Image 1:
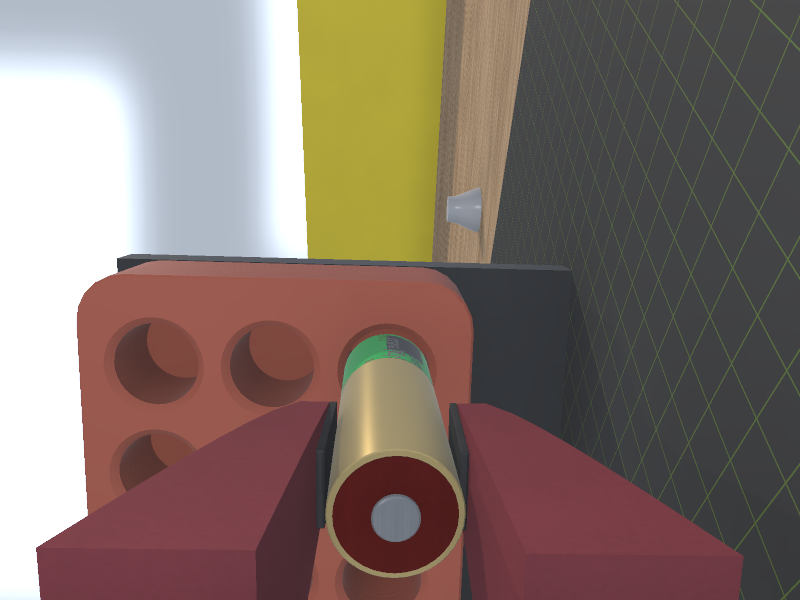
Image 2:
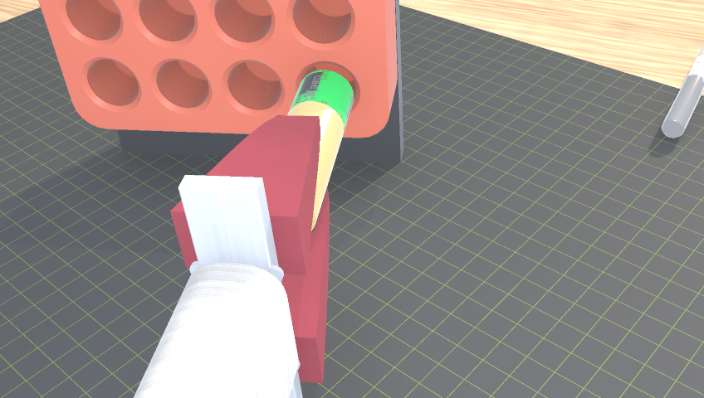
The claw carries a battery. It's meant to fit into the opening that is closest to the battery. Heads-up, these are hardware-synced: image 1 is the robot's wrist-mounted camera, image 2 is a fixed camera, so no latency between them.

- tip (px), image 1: (386, 374)
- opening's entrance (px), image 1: (387, 372)
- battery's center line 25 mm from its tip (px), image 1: (388, 409)
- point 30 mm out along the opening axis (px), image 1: (385, 412)
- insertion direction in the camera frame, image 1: [0.00, -0.18, 0.98]
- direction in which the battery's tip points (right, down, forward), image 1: [-0.04, -0.19, 0.98]
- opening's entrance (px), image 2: (327, 90)
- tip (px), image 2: (326, 93)
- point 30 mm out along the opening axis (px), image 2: (311, 134)
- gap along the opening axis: 2.4 mm
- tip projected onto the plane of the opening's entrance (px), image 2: (327, 90)
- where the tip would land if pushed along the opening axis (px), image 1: (386, 371)
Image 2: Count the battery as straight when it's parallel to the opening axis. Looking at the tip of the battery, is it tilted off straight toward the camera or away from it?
Toward
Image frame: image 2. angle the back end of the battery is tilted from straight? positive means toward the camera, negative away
-2°
